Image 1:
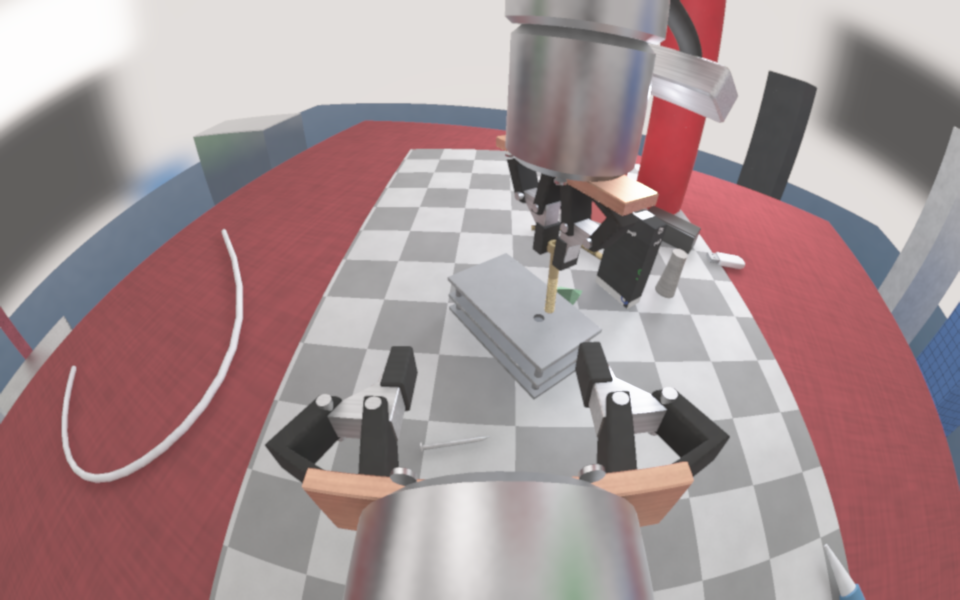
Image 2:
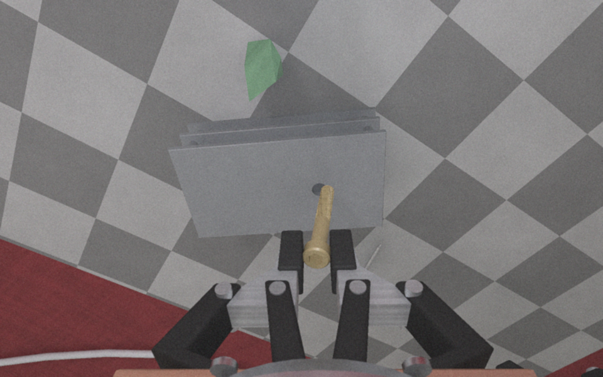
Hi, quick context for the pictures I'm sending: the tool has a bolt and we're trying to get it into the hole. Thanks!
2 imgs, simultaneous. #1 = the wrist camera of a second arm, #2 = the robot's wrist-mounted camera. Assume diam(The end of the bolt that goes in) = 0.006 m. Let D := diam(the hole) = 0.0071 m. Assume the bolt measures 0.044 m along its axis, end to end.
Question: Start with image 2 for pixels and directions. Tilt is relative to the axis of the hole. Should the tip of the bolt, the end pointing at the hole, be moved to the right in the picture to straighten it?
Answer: No
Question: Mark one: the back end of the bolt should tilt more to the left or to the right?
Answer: right
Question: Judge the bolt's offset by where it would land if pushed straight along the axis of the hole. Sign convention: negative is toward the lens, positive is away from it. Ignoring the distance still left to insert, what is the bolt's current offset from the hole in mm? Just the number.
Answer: -3.8
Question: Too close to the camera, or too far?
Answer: Too close.
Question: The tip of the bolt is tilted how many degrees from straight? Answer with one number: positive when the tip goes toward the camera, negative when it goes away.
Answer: -3°
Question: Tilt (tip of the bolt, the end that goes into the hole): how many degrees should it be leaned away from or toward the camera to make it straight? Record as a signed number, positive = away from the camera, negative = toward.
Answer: -3°
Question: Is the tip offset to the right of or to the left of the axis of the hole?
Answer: Right
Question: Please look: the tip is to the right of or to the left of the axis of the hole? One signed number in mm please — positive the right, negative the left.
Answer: 3.7
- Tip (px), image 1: (549, 310)
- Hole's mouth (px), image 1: (538, 317)
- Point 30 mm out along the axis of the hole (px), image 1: (545, 279)
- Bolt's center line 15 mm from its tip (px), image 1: (551, 289)
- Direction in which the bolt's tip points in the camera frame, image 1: [0.01, 0.82, 0.57]
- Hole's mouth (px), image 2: (319, 189)
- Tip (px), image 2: (327, 190)
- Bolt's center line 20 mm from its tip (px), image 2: (323, 216)
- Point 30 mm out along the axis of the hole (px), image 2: (321, 232)
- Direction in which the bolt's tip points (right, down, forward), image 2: [0.15, -0.51, 0.85]
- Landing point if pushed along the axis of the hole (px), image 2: (326, 182)
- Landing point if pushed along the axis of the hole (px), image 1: (547, 319)
